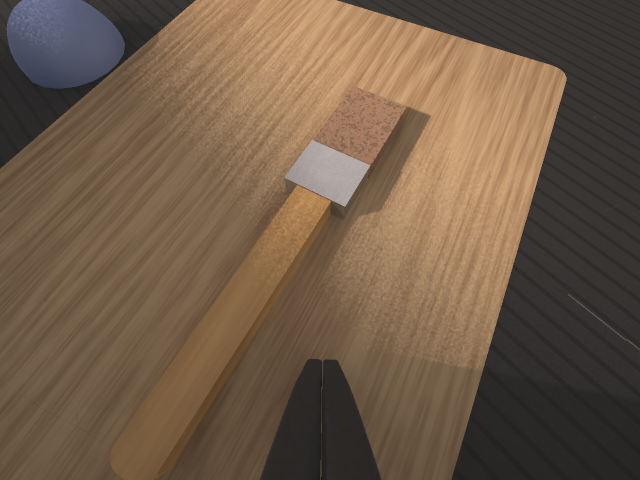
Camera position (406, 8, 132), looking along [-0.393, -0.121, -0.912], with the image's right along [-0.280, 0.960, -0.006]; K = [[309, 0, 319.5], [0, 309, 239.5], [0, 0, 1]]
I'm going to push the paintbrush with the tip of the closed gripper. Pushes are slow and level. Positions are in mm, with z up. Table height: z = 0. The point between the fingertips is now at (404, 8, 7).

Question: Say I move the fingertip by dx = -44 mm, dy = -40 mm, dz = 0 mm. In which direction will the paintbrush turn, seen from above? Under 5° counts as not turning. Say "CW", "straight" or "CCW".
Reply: CW
